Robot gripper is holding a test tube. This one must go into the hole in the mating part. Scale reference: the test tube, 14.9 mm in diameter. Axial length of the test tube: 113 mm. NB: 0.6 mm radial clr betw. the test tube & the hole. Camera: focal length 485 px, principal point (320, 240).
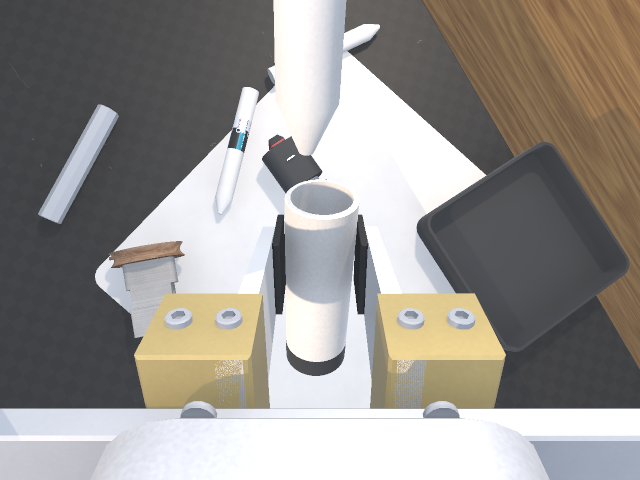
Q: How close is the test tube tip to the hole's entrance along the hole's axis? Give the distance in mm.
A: 9.5 mm

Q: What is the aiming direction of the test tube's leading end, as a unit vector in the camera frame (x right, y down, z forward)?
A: [-0.04, 0.78, 0.63]

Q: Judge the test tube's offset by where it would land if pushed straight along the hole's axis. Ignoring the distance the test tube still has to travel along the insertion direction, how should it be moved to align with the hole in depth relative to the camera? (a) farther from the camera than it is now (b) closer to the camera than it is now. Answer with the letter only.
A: b

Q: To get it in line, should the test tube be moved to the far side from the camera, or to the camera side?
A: To the camera side, 5.9 mm.

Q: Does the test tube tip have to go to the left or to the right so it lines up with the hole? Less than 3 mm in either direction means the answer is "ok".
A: right

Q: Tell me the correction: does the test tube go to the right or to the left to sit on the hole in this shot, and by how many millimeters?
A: To the right, 4.3 millimeters

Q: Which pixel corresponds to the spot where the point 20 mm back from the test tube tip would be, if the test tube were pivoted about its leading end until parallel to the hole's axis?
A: (307, 70)

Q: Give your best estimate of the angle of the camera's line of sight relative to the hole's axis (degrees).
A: 58.5

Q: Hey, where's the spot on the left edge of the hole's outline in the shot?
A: (290, 196)

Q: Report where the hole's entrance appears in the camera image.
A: (322, 197)

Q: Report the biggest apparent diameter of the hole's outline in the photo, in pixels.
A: 63

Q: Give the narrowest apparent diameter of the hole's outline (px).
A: 33

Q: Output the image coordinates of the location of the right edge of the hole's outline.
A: (353, 198)

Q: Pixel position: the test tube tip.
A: (306, 151)

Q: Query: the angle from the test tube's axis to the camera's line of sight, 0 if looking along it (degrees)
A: 61.5

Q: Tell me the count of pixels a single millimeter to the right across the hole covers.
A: 4.0

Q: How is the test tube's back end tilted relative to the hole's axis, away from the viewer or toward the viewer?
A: toward

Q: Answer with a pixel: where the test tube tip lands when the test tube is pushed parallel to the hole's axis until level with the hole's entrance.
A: (305, 185)
